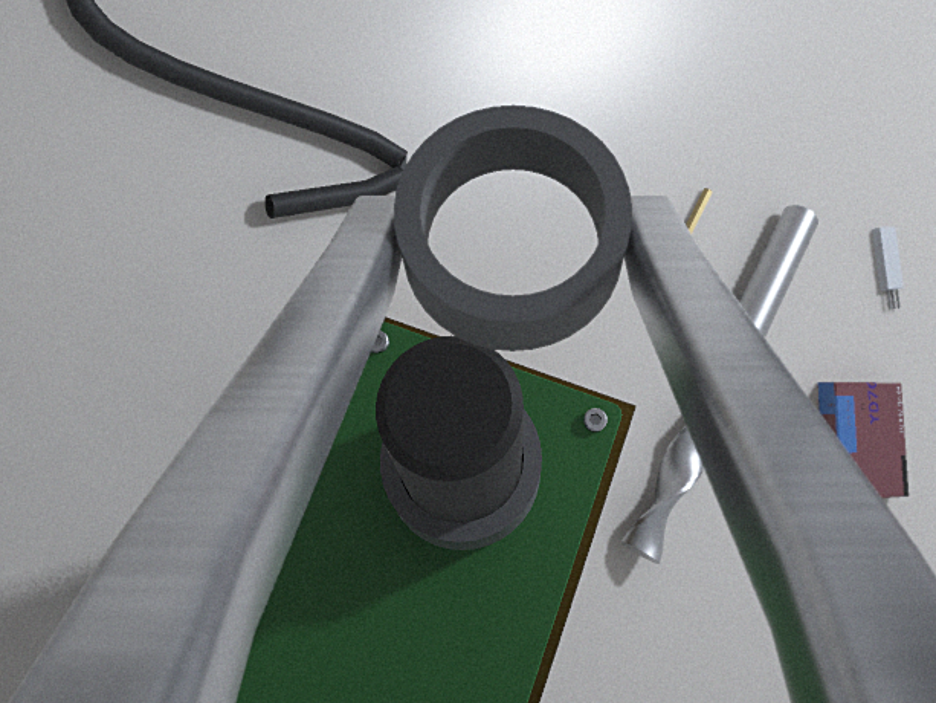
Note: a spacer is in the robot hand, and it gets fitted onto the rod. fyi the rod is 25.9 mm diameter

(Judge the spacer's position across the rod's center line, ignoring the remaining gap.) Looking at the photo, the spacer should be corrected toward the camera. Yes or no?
Yes

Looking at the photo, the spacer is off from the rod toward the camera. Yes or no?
No

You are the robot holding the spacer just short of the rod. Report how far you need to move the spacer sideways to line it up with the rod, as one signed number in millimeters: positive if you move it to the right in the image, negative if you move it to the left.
-13 mm
